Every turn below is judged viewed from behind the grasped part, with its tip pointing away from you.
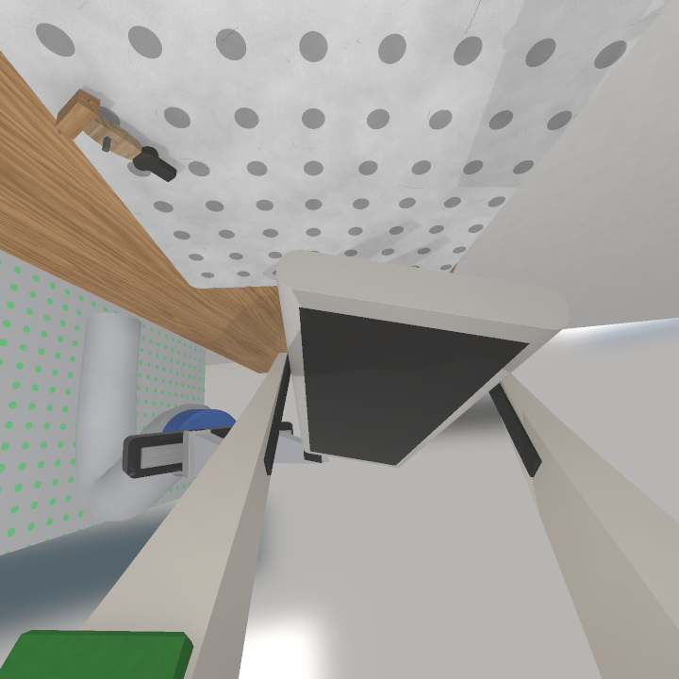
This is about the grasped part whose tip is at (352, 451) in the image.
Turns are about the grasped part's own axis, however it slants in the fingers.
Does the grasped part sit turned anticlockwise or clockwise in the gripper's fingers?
clockwise
